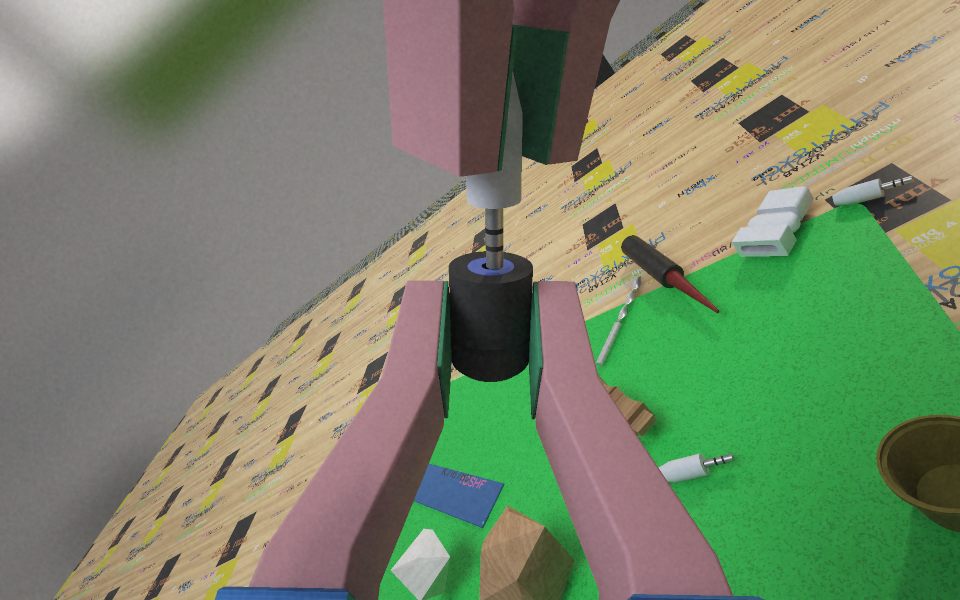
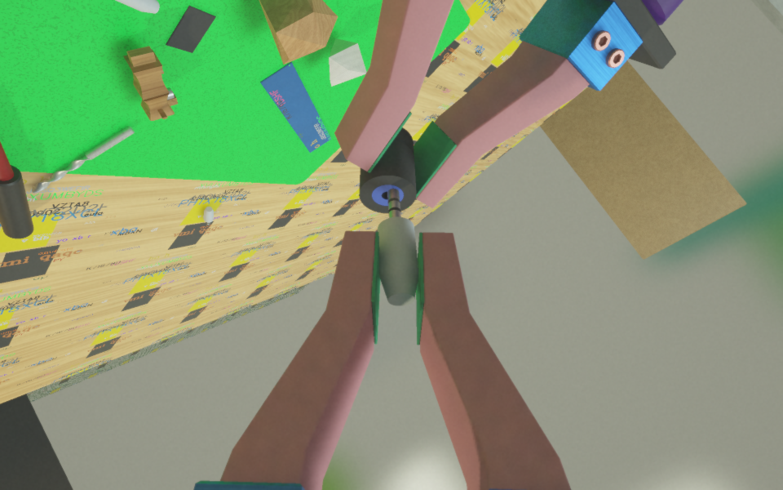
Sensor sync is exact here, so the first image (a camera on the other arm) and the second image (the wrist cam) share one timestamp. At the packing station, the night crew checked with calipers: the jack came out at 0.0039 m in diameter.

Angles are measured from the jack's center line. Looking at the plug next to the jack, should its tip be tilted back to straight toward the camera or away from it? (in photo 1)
Its tip should be tilted back toward the camera.

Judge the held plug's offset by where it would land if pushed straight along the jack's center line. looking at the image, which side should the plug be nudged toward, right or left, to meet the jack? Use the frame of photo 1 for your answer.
left

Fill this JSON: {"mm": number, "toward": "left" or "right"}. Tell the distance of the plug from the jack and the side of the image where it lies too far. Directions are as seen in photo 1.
{"mm": 0.8, "toward": "right"}

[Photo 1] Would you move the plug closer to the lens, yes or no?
No
